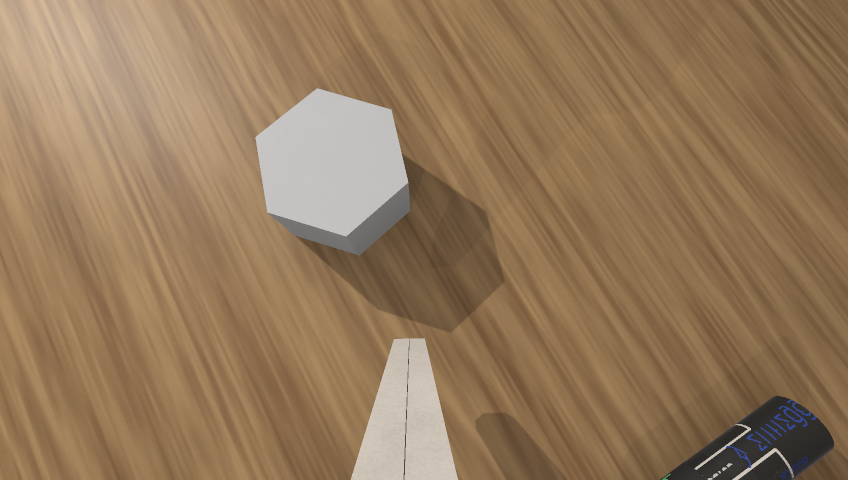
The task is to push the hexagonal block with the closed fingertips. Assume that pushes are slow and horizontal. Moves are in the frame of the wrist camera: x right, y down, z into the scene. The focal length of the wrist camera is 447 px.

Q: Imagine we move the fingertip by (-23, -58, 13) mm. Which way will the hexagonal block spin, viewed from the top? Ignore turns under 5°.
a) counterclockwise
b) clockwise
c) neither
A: c

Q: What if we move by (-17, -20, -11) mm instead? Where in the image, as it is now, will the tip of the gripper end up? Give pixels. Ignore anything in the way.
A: (350, 290)

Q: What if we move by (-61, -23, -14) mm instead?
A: (203, 281)
